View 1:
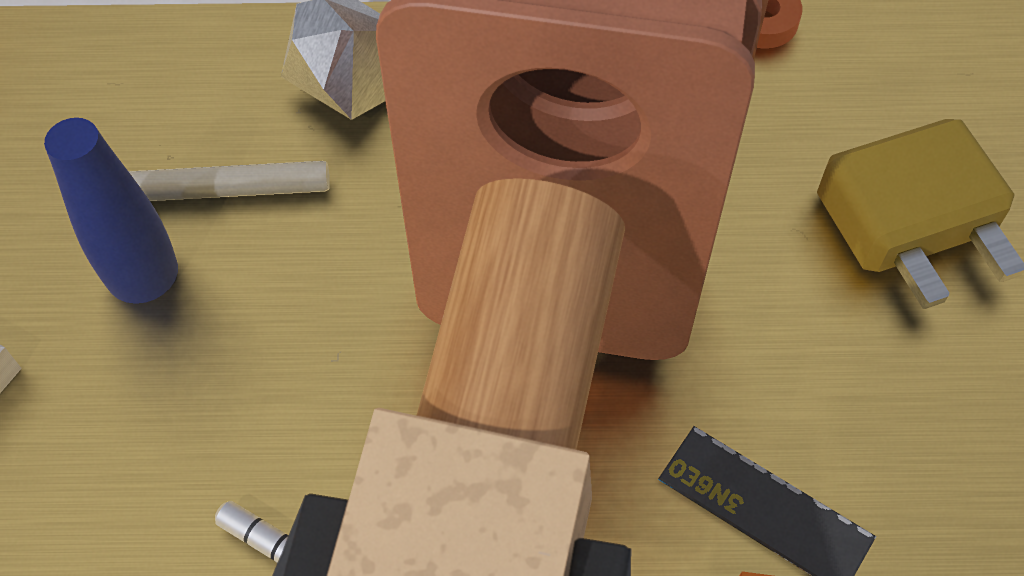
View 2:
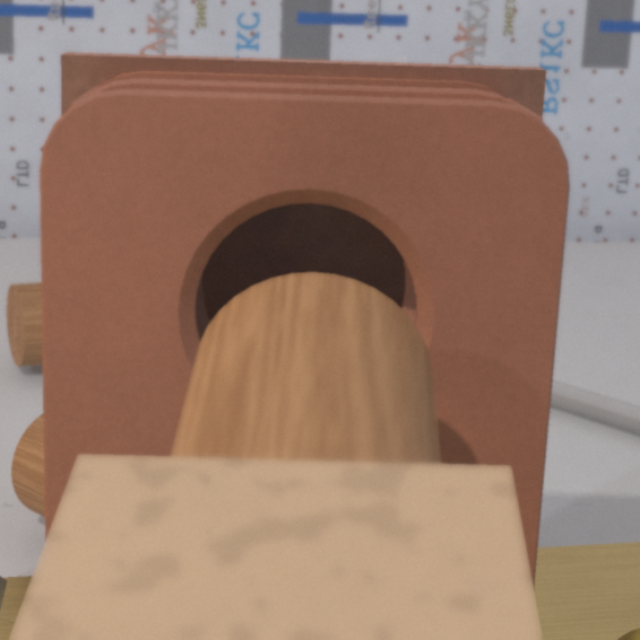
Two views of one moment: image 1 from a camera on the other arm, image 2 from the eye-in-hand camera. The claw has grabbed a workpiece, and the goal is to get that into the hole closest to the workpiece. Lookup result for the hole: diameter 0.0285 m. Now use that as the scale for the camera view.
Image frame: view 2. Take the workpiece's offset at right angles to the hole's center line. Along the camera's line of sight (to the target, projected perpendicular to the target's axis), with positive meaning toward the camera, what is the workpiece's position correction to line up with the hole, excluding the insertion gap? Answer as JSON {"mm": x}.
{"mm": 3}
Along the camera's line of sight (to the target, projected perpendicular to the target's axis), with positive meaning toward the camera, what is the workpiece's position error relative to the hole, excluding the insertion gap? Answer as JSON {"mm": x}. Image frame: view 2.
{"mm": -3}
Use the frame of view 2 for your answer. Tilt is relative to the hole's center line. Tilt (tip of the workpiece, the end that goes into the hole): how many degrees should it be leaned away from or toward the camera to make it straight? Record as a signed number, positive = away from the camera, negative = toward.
10°
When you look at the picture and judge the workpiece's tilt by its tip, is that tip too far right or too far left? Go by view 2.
The tip is too far right.
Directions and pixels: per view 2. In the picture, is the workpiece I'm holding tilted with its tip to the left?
No
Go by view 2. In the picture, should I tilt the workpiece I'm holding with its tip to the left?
Yes
